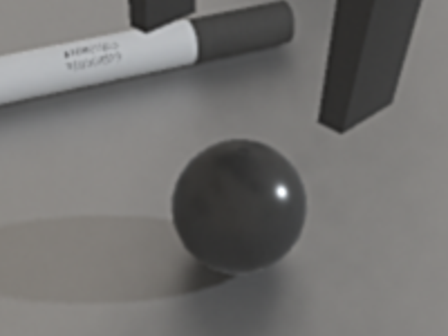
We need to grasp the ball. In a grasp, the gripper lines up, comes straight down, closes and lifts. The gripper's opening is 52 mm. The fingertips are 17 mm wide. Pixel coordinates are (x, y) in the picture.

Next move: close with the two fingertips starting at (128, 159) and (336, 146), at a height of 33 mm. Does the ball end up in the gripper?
No
